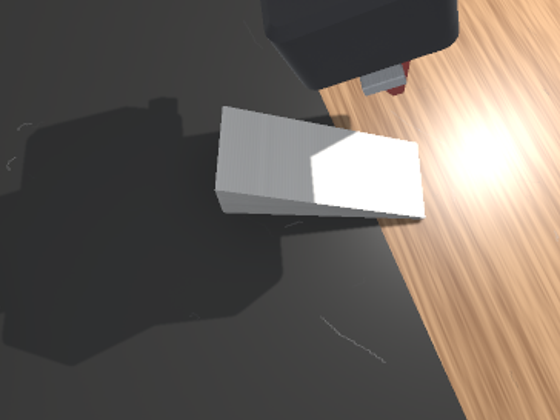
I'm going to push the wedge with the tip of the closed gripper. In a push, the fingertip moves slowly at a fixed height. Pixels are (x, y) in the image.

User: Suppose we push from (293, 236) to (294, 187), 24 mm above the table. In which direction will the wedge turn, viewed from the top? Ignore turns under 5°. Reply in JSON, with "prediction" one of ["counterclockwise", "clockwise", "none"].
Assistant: {"prediction": "none"}

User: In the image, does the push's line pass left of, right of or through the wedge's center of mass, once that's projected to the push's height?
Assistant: Through it

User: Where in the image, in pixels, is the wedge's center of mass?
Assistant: (296, 168)

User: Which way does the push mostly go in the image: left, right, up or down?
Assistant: up
